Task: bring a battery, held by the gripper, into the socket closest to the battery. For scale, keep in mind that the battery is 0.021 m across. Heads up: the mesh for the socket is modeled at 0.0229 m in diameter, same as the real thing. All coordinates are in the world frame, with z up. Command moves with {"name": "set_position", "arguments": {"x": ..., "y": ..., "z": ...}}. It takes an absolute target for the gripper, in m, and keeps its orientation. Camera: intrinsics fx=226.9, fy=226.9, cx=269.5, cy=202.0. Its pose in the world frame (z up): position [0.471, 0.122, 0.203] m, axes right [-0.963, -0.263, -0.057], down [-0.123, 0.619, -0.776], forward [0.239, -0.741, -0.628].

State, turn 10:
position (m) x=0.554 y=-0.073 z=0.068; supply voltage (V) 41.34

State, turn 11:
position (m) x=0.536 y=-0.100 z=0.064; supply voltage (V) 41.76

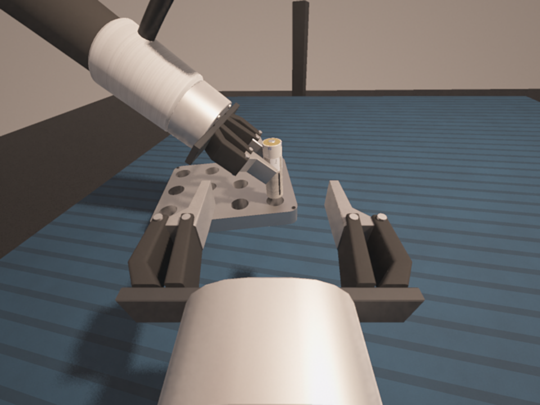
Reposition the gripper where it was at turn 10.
{"name": "set_position", "arguments": {"x": 0.554, "y": -0.073, "z": 0.068}}
